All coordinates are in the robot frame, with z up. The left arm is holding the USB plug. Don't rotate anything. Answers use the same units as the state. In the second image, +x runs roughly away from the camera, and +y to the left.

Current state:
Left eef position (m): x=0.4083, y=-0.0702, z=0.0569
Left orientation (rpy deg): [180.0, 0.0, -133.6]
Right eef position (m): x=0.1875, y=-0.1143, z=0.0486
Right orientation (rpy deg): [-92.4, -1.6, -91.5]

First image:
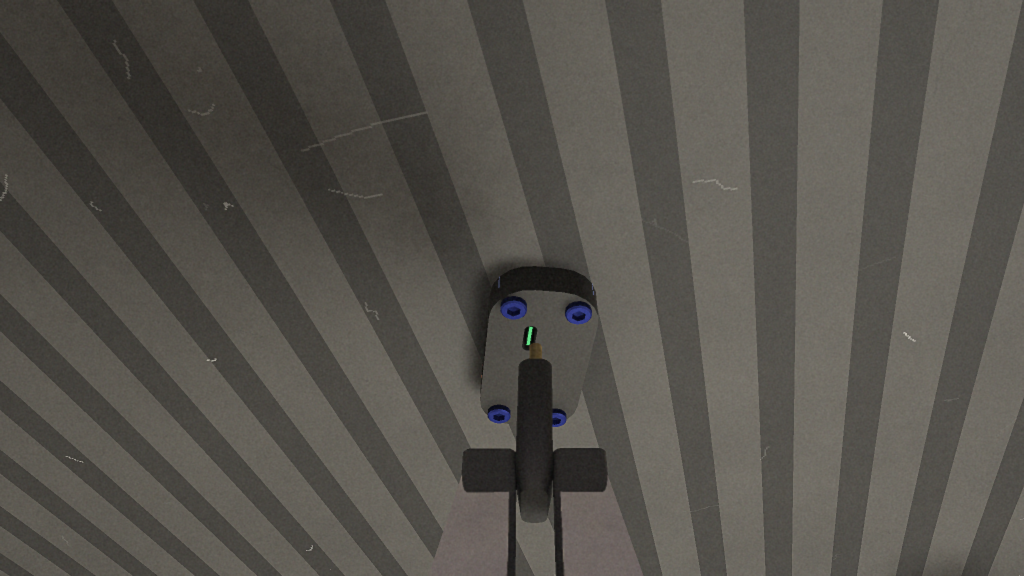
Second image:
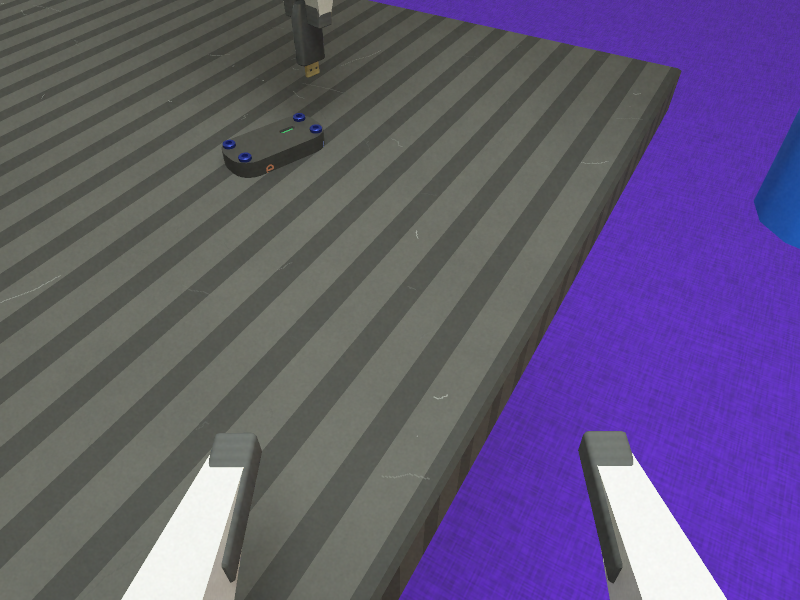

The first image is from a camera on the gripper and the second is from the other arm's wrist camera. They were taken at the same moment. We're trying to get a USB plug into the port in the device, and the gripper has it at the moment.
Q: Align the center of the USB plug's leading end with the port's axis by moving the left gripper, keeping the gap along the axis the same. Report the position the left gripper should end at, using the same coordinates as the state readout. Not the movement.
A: x=0.3951, y=-0.0558, z=0.0569
